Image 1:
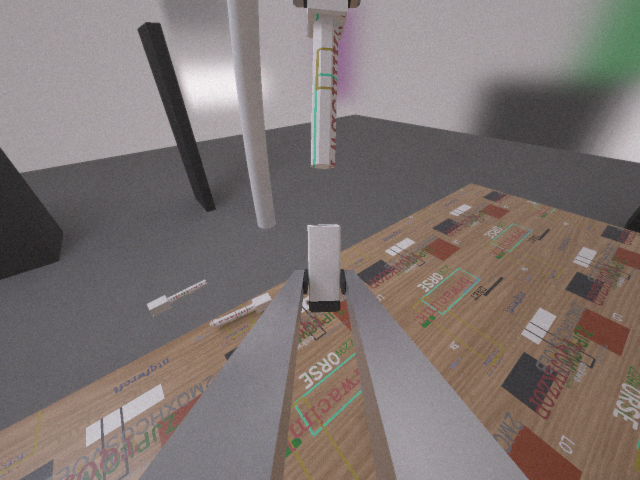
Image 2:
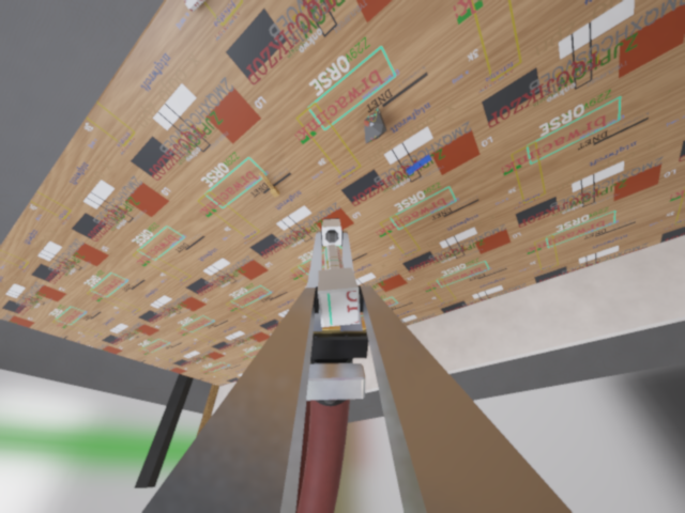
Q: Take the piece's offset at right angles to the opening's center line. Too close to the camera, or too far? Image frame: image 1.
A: Too close.

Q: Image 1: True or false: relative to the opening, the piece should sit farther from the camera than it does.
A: True

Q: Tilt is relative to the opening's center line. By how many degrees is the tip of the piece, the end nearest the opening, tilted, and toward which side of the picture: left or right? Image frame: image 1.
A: 2° to the left
